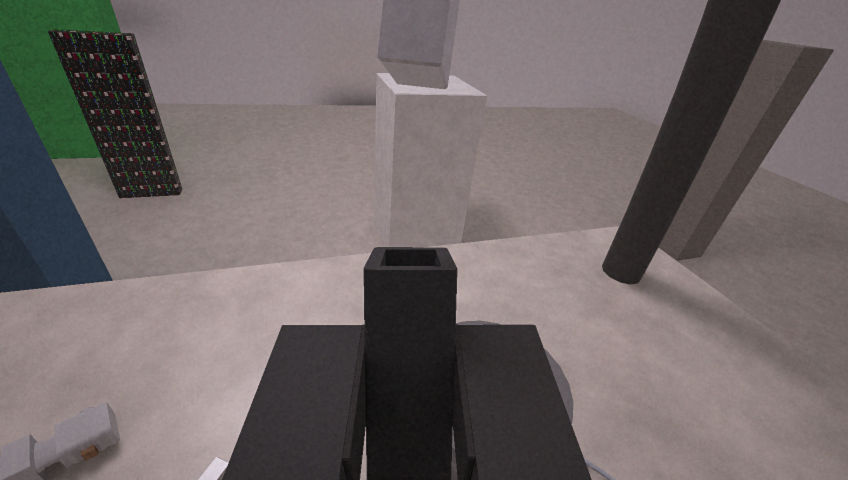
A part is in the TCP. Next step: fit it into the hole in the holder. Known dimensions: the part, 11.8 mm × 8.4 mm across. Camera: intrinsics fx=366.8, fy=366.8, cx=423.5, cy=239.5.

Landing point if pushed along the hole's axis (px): [414, 261]
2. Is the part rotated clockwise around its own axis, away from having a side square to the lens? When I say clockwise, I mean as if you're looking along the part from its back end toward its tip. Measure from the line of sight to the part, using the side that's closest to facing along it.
Yes
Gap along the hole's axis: 27 mm
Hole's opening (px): [410, 257]
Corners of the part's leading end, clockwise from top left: [377, 59], [441, 66], [447, 90], [395, 84]
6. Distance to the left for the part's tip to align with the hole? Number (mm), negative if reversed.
+1
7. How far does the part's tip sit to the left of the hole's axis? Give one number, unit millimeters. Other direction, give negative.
-1
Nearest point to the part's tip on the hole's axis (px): [412, 81]
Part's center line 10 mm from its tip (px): [425, 1]
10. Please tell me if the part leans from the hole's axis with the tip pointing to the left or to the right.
Left
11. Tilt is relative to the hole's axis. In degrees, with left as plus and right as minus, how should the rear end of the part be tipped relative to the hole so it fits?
+6.9°
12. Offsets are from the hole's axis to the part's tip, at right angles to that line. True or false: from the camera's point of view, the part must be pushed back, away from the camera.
True
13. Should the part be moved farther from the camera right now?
Yes
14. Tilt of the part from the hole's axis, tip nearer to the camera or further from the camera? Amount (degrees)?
0.2° nearer
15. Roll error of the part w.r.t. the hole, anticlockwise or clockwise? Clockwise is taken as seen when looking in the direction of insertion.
Clockwise
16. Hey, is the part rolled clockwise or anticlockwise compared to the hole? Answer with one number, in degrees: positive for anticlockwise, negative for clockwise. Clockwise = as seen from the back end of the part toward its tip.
-9.3
